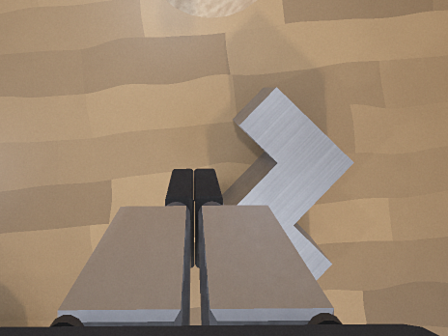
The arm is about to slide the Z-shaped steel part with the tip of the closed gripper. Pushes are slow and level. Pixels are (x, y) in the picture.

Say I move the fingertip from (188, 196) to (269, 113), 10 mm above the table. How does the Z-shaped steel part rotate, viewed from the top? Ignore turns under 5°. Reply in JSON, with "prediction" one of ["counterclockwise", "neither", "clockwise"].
{"prediction": "clockwise"}
